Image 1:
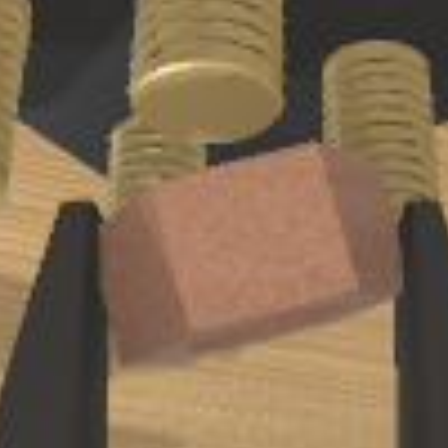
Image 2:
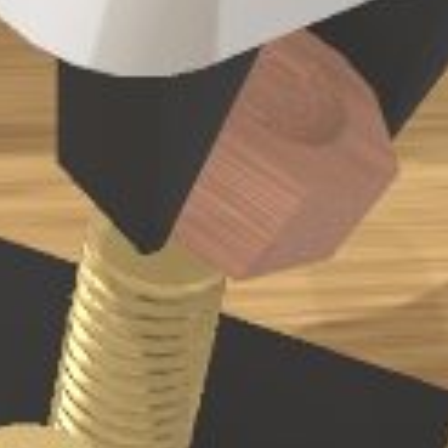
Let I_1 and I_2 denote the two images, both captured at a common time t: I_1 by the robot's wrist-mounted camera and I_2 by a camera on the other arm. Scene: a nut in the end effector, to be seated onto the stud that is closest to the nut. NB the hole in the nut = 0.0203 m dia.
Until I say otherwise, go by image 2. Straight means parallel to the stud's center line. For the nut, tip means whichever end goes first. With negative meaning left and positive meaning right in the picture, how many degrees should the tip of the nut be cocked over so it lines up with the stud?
20°
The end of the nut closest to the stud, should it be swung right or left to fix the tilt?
It should be swung right.
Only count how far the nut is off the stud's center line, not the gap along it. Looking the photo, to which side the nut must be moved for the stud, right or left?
Left
